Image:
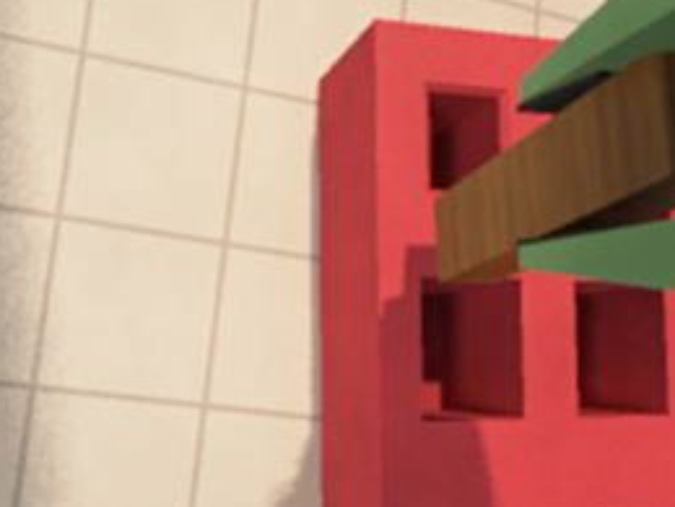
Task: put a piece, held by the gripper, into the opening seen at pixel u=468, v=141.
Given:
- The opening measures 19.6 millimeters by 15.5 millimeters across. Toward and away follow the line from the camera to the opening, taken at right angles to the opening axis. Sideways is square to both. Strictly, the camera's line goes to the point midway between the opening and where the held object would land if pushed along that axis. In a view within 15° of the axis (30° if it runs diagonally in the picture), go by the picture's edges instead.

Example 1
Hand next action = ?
Tilt the piece's back end 5° toward the bottom of the picture, pivoting on its tip. Shift the piece 16.9 mm toward the top of the picture and 15.7 mm further from the camera. Then guide it straight in.
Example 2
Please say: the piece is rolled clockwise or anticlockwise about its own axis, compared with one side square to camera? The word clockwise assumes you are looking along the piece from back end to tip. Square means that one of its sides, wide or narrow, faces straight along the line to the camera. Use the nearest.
Clockwise
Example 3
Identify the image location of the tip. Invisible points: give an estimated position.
(462, 242)
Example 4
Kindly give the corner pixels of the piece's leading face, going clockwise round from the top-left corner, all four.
(434, 204), (483, 205), (490, 280), (440, 280)
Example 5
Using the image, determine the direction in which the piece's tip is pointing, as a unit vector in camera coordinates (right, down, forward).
[-0.27, 0.17, 0.95]
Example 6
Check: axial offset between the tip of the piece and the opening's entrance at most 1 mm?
No
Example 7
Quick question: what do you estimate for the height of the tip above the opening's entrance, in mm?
11.0 mm
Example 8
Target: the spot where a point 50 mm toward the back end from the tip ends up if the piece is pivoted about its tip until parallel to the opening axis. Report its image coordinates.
(649, 184)
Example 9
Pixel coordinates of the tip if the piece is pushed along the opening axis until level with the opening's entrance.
(435, 250)
